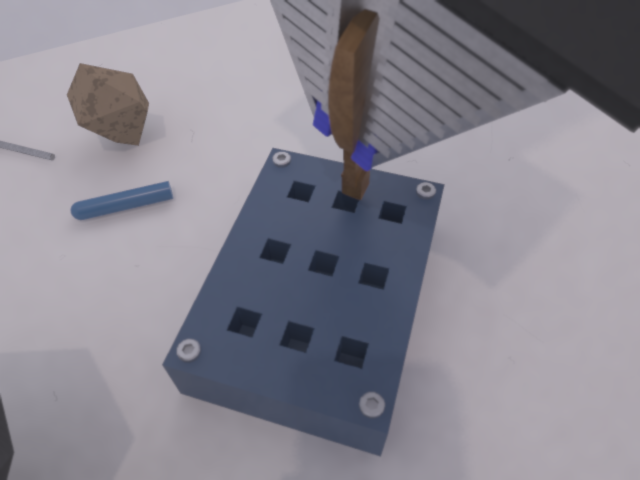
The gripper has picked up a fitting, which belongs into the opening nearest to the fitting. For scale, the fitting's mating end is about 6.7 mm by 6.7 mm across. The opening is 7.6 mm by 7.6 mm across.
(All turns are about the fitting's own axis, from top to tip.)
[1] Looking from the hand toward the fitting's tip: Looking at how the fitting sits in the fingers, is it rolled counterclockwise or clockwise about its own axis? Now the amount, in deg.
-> 20 deg counterclockwise

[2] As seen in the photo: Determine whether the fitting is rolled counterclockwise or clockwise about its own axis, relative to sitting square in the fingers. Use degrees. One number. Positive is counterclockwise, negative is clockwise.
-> 20

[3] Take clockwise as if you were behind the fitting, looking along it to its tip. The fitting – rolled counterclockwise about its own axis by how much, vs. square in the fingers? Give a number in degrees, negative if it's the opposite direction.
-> 20

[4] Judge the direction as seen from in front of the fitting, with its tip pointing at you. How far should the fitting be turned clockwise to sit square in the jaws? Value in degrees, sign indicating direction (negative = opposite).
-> -20
